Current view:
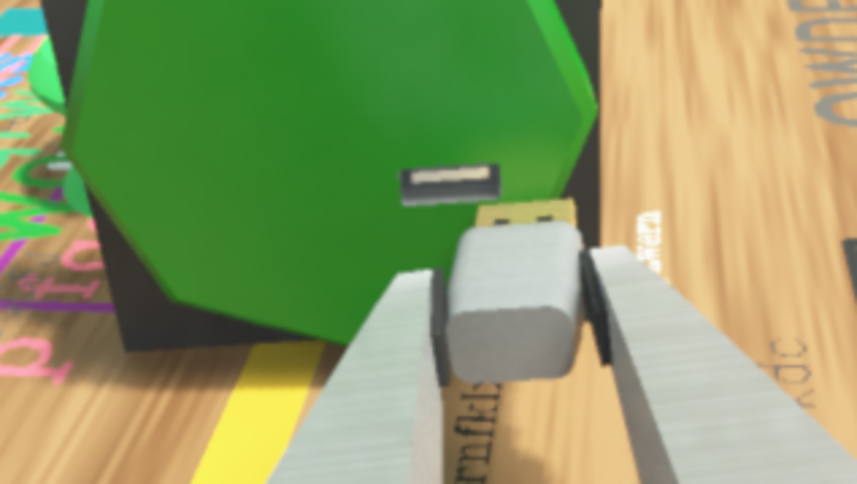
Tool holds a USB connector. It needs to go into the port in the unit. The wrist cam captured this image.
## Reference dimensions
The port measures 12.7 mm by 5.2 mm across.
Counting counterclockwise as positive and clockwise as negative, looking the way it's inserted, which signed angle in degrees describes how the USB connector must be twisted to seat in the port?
-4°
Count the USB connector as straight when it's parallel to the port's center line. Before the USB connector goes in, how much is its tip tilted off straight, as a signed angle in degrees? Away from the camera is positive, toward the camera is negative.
+6°
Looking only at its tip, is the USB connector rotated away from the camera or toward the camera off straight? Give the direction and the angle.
Away from the camera, 6°
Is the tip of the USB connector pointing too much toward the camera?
No
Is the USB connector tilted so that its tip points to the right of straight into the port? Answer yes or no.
yes
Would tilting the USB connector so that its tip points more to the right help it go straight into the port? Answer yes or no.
no
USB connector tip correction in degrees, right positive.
-7
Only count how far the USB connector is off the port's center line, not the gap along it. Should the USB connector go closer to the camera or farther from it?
Closer
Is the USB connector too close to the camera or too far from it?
Too far
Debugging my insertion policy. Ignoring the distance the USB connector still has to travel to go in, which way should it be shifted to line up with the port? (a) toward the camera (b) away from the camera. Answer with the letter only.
a
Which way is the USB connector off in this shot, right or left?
It's off to the right.
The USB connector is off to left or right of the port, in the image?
Right
